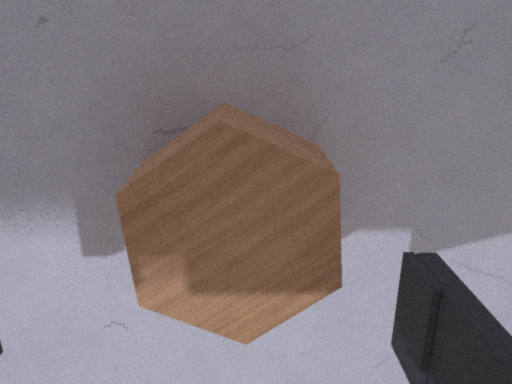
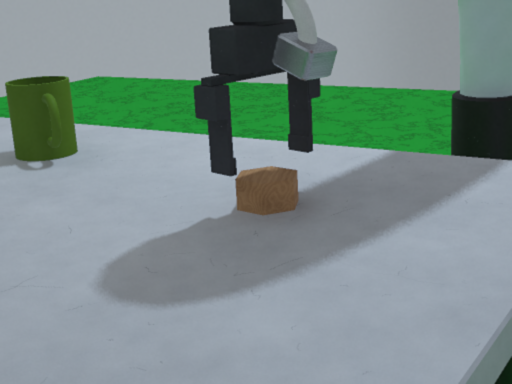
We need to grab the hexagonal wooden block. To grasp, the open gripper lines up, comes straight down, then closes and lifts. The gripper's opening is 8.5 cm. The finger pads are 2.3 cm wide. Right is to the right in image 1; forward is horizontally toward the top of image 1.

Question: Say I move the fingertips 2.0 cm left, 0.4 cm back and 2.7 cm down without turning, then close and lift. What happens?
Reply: A finger hits the hexagonal wooden block on the way in.
